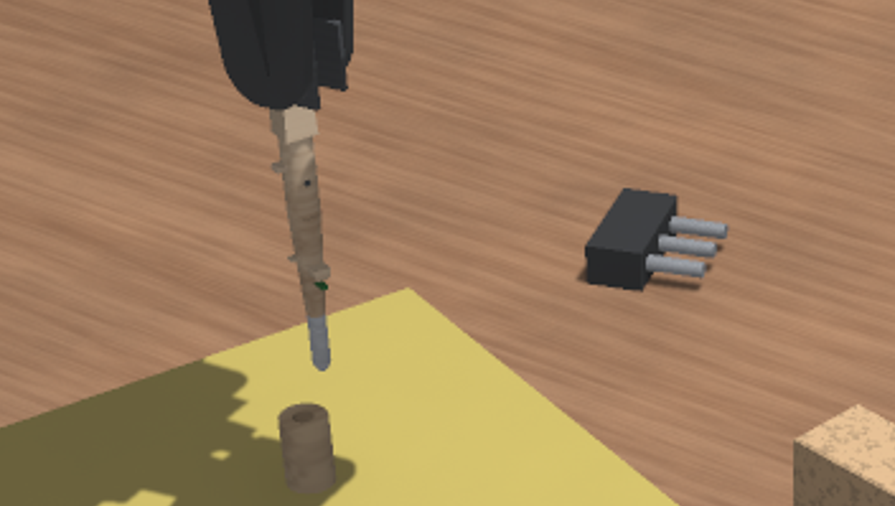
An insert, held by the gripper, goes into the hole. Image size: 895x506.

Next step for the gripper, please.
Move the insert 6 mm left and 9 mm toward the camera. Then slide it straight in.
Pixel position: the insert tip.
(322, 368)
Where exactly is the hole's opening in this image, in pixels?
(303, 416)
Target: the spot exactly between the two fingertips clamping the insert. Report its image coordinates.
(292, 90)
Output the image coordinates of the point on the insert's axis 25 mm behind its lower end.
(311, 275)
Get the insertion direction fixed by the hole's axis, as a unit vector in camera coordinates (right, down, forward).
[-0.03, 0.81, 0.59]
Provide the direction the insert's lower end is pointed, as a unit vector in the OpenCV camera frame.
[-0.03, 0.81, 0.59]
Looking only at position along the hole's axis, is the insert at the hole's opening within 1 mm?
No
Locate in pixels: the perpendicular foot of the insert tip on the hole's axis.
(300, 391)
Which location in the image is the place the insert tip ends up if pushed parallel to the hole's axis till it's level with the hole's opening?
(325, 393)
